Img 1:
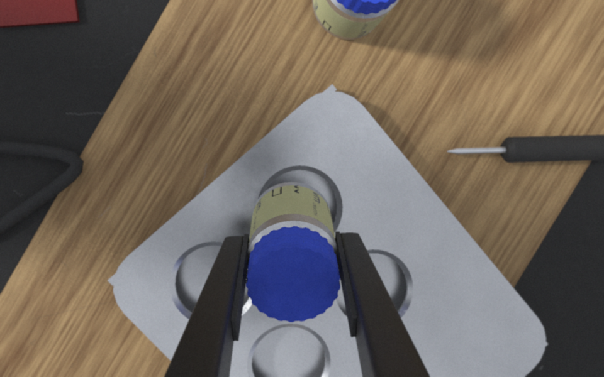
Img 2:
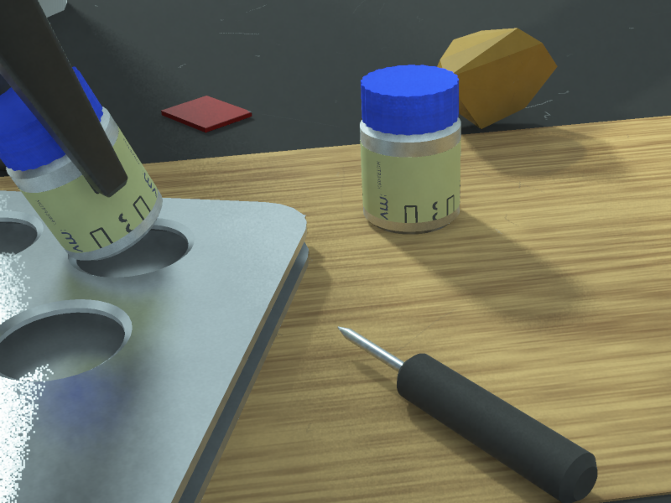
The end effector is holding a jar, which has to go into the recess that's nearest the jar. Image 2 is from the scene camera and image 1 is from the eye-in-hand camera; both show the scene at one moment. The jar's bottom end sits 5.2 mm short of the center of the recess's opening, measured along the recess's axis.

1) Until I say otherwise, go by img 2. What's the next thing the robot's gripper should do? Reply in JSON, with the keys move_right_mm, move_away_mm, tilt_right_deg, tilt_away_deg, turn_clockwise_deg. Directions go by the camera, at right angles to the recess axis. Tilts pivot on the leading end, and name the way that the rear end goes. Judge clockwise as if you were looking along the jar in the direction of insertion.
{"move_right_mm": 3.2, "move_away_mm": -3.0, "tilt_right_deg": 21, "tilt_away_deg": 6, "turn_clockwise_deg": 0}
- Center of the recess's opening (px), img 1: (300, 208)
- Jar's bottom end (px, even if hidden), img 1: (291, 214)
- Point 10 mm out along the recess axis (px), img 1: (302, 211)
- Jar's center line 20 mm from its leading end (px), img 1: (292, 241)
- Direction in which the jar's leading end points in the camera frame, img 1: [-0.03, -0.45, 0.89]
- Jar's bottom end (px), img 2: (117, 227)
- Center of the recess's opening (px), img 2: (131, 245)
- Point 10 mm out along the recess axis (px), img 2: (126, 214)
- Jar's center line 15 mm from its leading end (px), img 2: (90, 188)
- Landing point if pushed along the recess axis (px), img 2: (120, 243)
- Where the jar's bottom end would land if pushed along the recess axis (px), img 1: (290, 212)
